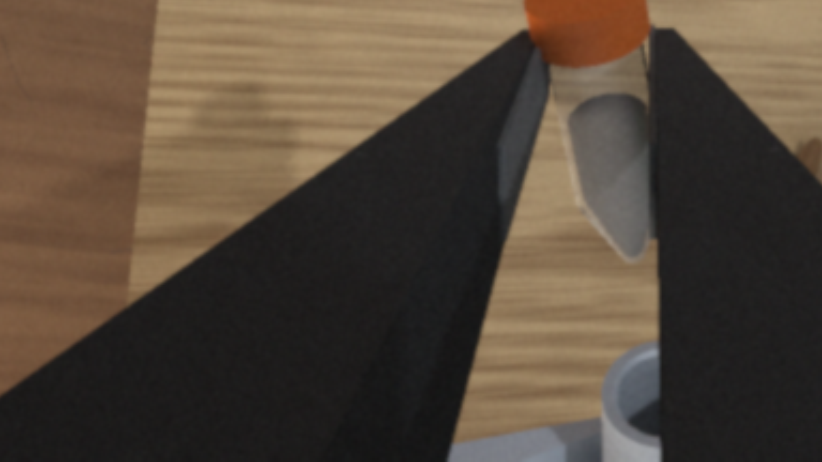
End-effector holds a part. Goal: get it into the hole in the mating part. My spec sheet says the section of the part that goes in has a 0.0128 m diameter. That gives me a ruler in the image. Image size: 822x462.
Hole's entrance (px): [665, 391]
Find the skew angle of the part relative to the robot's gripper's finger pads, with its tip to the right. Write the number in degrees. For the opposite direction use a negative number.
+8
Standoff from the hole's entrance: 25.5 mm
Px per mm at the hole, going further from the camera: 5.5
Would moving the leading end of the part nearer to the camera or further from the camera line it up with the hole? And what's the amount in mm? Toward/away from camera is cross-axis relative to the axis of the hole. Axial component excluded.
Nearer, 1.4 mm
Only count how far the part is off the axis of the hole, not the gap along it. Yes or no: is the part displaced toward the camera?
No
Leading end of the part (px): [634, 254]
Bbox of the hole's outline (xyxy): [617, 352, 713, 433]
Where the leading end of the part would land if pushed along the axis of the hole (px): [634, 384]
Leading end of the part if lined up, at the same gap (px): [666, 261]
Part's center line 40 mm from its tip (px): [588, 14]
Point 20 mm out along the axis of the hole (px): [666, 290]
